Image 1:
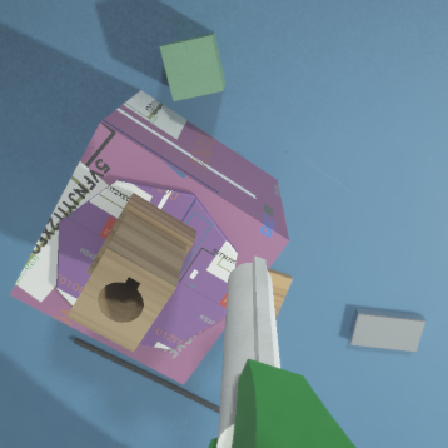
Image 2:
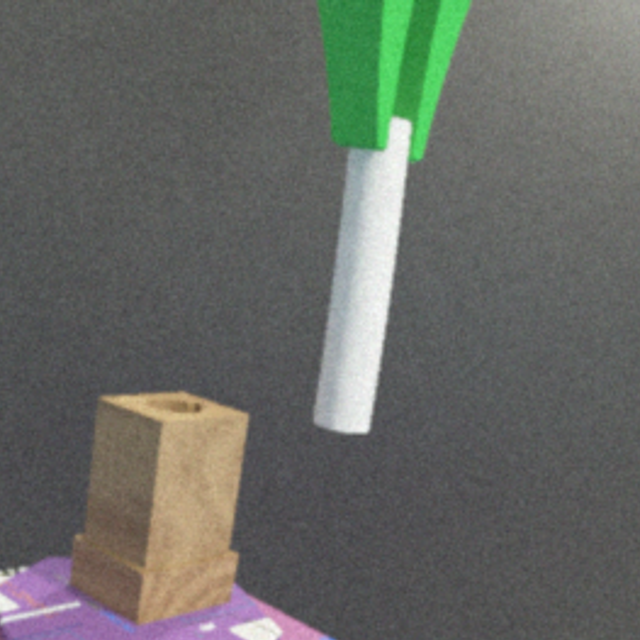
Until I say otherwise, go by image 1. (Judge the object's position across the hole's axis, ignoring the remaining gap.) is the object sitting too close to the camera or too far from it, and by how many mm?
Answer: too close to the camera, 18.0 mm
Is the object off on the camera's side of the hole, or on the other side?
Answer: the camera's side
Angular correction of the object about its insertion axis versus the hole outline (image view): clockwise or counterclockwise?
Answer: clockwise
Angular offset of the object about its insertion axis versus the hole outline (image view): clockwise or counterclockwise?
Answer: counterclockwise
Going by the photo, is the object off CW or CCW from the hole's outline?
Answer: It's off 13° CCW.
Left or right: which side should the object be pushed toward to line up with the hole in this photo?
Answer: left
